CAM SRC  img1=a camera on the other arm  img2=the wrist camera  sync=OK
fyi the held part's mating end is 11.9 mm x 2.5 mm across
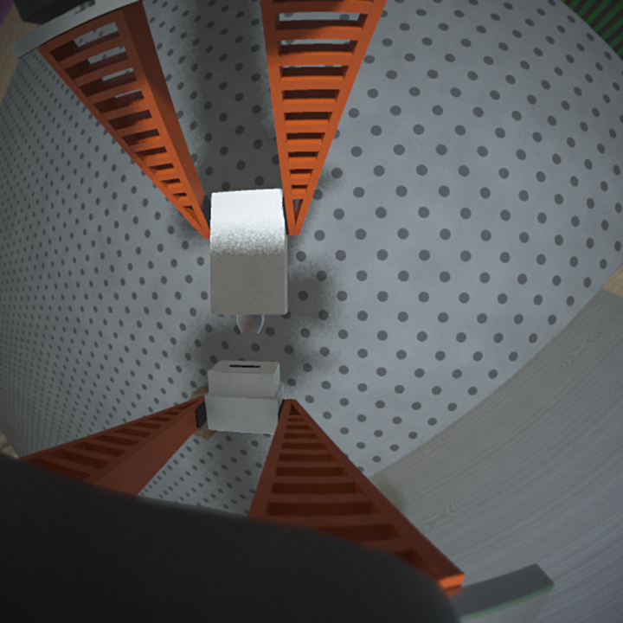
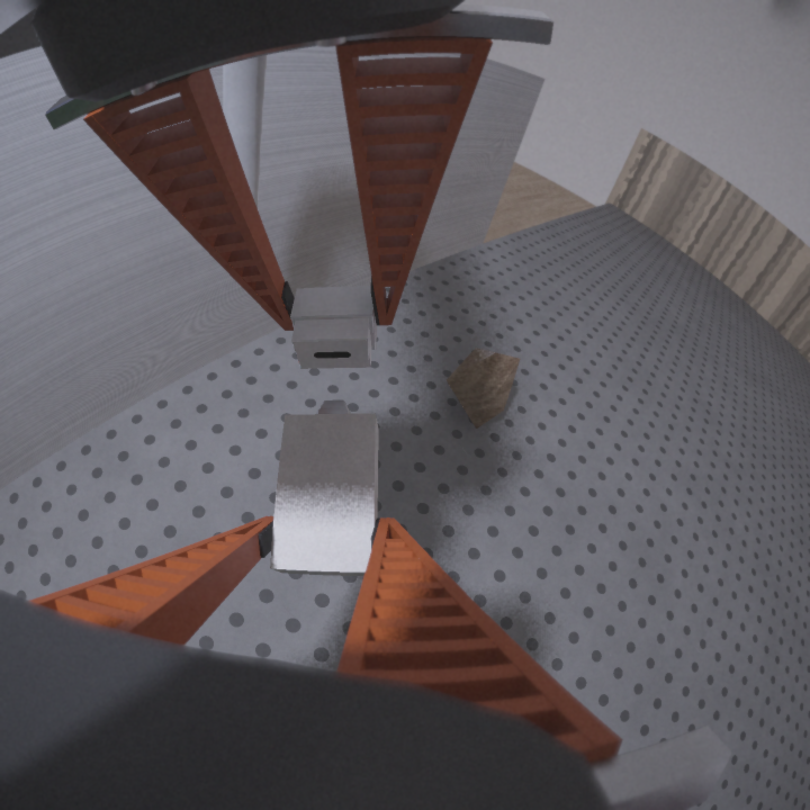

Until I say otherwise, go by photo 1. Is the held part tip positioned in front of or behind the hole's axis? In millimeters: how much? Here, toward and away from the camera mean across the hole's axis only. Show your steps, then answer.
Photo 1: tip at (250, 332), hole at (244, 366)
Photo 2: tip at (334, 401), hole at (332, 355)
Let g be the gap along the axis, d the offset away from photo 1's camera, and s the offset to the right in photo 1
s ≈ 2.9 mm
In photo 1 it looks 13.7 mm out along the axis: 0.96 g + 0.28 d = 13.7
In photo 2 it looks 2.4 mm across the axis (right is positive): 0.44 d - 0.9 s = 2.4
Solving: g = 10.9 mm, d = 11.4 mm
=> behind, 11.4 mm
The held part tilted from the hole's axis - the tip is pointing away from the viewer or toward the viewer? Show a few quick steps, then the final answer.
Tip at (250, 332)
50 mm back along its center line: (250, 212)
If it were straight, that would be at (249, 211)
The difference has a component of 1.0 px away from the viewer
At about 0.46 px/mm, that's 1.0 / 0.46 = 2.2 mm
Its tail end leans asin(2.2 / 50) = 3° that way, so its tip points toward the viewer
=> toward
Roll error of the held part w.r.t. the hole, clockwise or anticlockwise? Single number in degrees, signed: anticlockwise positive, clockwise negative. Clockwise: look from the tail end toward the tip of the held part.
1
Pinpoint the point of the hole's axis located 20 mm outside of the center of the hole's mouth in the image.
(242, 314)
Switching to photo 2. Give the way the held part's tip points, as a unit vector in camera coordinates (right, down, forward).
[-0.01, -0.88, 0.48]
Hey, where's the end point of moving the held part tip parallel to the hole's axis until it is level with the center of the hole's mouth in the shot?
(336, 375)
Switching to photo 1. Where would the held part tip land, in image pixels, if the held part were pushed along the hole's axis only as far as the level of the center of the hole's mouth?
(251, 358)
